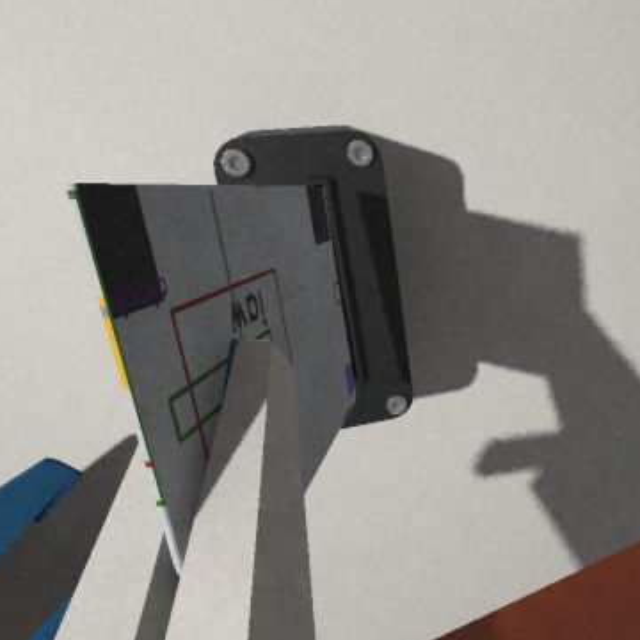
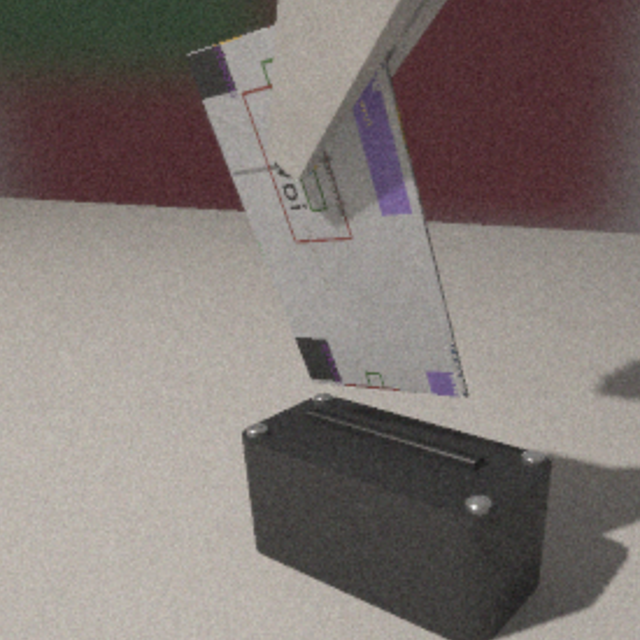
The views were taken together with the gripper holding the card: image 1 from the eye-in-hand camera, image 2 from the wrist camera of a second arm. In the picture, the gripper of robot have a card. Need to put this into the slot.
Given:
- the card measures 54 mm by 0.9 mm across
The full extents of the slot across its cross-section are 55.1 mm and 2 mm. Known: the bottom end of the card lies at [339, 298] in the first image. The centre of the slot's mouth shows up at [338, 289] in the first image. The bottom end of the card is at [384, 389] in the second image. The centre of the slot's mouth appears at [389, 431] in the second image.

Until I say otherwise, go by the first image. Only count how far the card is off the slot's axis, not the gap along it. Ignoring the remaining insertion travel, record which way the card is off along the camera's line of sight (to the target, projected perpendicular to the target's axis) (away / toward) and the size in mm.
Toward, 1.5 mm

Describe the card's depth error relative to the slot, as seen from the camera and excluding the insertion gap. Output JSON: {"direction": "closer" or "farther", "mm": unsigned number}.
{"direction": "closer", "mm": 1.5}

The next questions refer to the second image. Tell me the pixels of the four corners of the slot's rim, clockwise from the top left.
[314, 411], [318, 408], [475, 455], [471, 457]

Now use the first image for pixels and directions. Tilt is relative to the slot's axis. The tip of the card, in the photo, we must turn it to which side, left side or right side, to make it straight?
left

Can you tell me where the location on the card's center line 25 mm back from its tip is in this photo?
[312, 321]

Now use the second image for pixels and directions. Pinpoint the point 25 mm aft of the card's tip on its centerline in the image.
[356, 304]

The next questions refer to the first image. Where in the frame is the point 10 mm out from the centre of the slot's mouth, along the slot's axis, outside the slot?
[340, 301]

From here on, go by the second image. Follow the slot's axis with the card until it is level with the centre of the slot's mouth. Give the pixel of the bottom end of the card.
[385, 430]

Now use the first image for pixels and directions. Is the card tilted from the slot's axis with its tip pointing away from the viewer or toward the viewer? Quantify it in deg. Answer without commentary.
away, 8.3°

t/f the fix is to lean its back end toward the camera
false

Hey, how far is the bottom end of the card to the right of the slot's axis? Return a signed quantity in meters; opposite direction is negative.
0.0000

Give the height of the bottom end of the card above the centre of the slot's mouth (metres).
0.0123 m

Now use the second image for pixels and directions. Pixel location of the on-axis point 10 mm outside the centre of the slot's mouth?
[388, 398]

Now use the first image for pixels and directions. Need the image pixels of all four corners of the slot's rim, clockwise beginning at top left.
[315, 186], [323, 185], [357, 377], [350, 379]

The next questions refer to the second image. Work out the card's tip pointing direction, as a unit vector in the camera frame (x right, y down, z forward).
[0.27, 0.77, 0.57]

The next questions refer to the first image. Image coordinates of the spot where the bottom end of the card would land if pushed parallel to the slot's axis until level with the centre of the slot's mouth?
[337, 284]

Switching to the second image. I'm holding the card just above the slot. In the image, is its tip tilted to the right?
Yes

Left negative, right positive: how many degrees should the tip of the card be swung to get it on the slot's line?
-15.2°
